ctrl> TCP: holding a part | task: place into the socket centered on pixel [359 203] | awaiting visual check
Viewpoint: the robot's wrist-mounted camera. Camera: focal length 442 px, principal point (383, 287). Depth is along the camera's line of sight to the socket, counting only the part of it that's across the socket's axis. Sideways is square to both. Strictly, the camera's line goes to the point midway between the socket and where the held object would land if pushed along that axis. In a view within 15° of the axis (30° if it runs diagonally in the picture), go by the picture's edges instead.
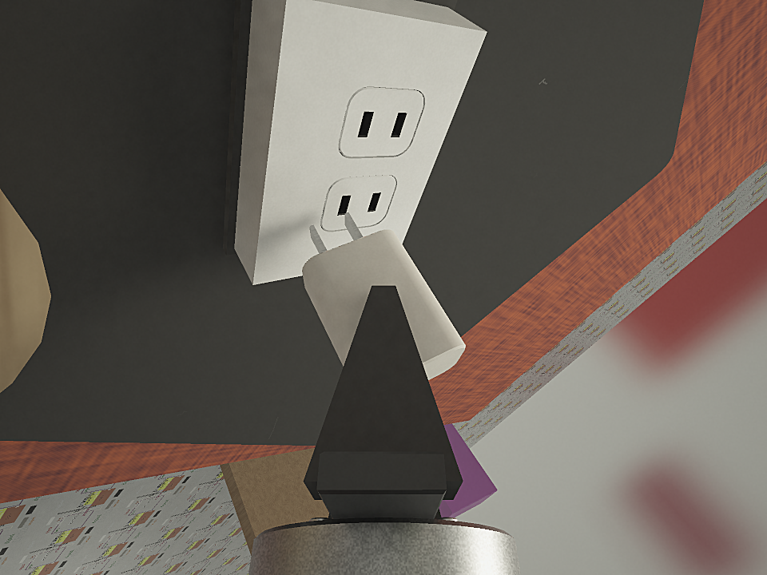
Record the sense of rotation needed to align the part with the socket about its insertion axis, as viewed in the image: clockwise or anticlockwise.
clockwise
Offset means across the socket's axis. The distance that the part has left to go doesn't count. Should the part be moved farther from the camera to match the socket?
Yes
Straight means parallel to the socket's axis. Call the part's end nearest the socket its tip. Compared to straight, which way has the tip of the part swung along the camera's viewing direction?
Toward the camera
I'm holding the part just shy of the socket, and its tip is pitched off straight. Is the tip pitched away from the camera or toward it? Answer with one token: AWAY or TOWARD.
TOWARD
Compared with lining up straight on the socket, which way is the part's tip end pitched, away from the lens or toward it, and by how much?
Toward the lens, 7°
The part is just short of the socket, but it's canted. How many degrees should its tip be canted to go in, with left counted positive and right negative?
+6°
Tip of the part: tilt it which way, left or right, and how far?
6° to the left
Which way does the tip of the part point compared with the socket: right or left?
Right
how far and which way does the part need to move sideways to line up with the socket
12.7 mm right
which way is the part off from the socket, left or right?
left
